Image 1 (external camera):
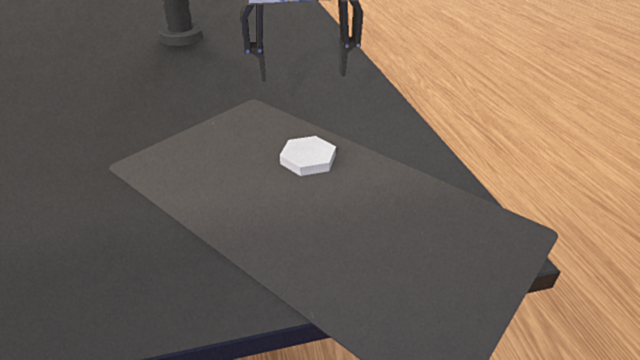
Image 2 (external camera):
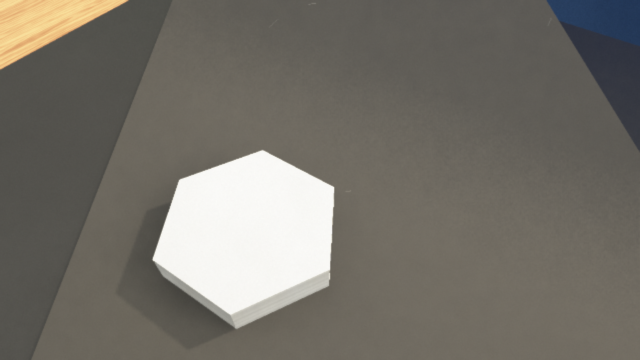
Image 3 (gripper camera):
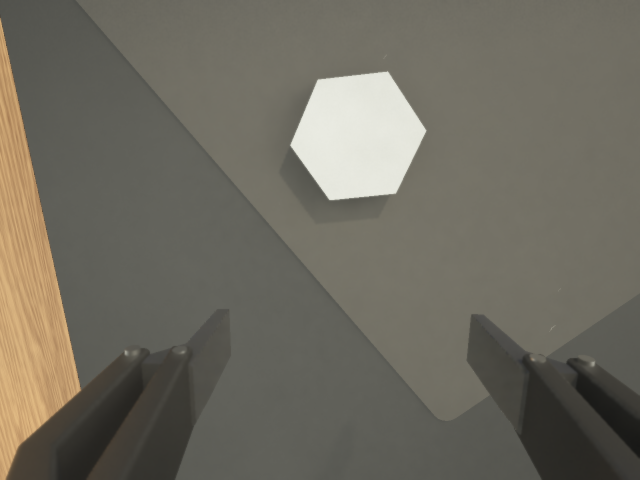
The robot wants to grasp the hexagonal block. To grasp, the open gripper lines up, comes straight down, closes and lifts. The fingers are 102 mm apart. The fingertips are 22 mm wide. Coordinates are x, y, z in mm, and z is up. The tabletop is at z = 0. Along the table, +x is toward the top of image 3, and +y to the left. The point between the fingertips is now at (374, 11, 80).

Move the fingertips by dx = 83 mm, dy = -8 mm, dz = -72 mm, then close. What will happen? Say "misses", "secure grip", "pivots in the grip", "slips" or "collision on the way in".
secure grip

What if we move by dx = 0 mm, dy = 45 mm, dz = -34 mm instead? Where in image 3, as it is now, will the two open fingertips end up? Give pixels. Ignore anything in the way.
(159, 303) and (357, 307)

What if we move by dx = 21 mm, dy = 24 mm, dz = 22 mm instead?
(147, 305) and (427, 311)
